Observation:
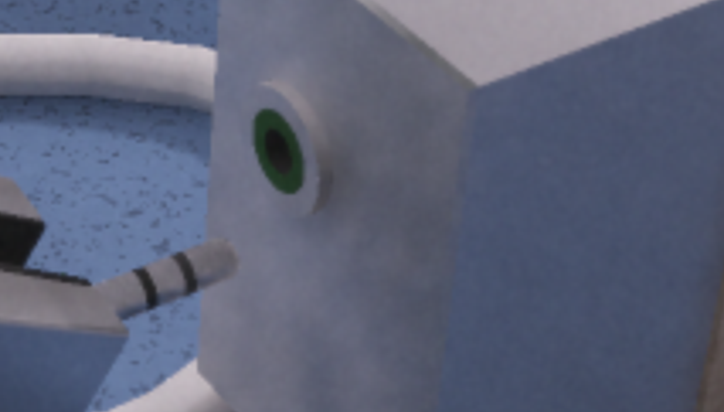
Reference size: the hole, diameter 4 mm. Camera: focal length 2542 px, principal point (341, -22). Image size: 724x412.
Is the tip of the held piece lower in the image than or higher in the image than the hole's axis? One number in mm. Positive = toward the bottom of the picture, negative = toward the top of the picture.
6.5
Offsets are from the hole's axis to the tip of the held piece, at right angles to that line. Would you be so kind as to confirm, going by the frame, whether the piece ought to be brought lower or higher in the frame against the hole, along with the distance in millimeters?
Higher, 6.5 mm
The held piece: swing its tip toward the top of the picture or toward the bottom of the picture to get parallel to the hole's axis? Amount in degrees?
0°
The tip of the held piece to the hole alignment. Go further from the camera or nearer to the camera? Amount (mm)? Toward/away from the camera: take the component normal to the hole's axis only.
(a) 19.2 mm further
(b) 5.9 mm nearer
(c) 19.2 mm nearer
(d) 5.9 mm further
b
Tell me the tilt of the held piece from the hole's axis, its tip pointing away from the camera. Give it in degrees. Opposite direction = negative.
-7
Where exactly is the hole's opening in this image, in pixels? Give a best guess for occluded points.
(278, 151)
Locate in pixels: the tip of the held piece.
(232, 254)
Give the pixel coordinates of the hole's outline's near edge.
(289, 146)
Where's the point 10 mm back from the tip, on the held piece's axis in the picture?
(122, 297)
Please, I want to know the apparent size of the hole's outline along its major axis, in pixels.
49 px
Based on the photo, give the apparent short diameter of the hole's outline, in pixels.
24 px
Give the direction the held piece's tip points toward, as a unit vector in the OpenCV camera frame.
[0.86, -0.29, 0.42]
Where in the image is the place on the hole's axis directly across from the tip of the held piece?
(236, 167)
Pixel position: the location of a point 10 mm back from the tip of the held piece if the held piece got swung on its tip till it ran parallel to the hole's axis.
(127, 295)
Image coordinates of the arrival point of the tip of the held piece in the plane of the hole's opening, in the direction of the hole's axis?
(273, 238)
